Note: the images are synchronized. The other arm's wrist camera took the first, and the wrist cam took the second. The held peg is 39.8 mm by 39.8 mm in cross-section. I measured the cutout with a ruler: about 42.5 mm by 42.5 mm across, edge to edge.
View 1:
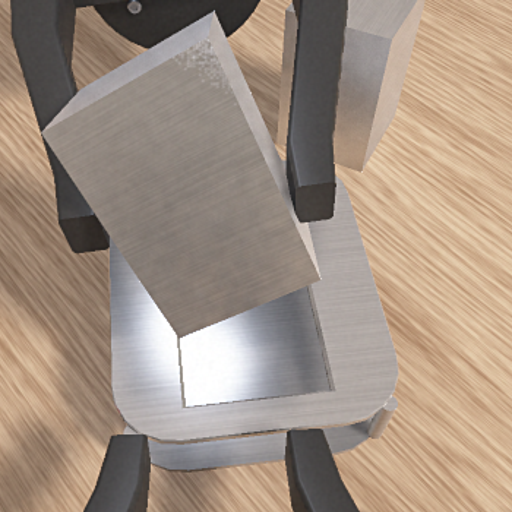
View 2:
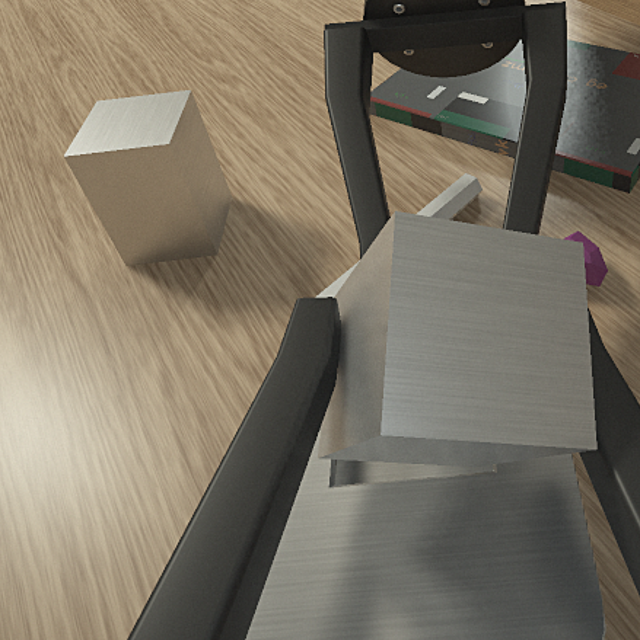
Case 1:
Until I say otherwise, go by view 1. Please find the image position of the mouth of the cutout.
[249, 334]
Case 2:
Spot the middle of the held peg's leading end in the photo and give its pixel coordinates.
[246, 272]
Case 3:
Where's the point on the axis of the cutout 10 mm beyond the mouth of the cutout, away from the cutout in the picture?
[249, 316]
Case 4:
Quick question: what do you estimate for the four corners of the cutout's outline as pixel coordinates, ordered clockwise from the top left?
[175, 286], [305, 272], [331, 388], [185, 404]
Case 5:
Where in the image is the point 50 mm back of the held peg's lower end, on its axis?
[154, 104]
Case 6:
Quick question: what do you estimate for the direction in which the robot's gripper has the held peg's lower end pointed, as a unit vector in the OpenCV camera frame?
[0.46, 0.73, 0.52]
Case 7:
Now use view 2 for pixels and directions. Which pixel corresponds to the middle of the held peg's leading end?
[402, 380]
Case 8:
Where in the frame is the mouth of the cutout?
[411, 406]
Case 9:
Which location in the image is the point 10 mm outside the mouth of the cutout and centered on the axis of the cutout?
[407, 386]
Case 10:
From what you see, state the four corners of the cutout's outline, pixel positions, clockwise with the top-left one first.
[343, 352], [478, 340], [493, 469], [332, 484]
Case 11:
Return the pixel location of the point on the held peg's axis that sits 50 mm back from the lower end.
[475, 338]
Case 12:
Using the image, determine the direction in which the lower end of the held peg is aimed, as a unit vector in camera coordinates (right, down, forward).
[-0.33, 0.39, 0.86]
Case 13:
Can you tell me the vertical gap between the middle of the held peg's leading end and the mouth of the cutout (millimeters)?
22.2 mm
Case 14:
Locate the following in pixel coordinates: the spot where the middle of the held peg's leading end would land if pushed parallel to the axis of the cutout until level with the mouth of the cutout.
[412, 427]
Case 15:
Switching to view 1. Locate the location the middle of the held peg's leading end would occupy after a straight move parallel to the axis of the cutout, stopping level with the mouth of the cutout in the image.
[245, 316]
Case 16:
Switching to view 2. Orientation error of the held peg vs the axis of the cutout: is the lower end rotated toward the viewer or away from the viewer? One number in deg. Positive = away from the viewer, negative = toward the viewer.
30
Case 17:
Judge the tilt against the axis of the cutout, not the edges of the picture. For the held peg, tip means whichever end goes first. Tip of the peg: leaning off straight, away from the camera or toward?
Away
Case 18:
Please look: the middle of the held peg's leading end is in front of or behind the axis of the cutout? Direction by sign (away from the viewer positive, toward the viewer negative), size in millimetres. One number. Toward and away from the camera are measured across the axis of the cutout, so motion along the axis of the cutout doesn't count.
-6.6
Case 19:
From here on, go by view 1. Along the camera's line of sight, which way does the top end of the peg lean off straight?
Away from the camera
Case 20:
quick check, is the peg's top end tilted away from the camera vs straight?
yes
